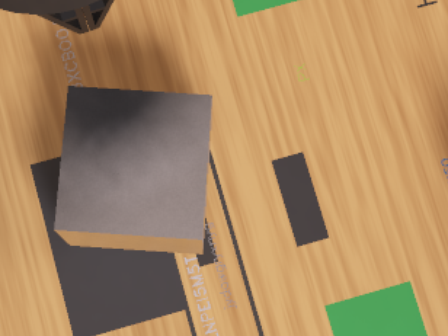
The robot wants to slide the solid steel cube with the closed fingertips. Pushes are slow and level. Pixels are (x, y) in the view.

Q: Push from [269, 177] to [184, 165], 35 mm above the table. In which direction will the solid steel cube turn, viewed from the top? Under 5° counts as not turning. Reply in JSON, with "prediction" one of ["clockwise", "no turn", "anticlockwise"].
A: {"prediction": "no turn"}
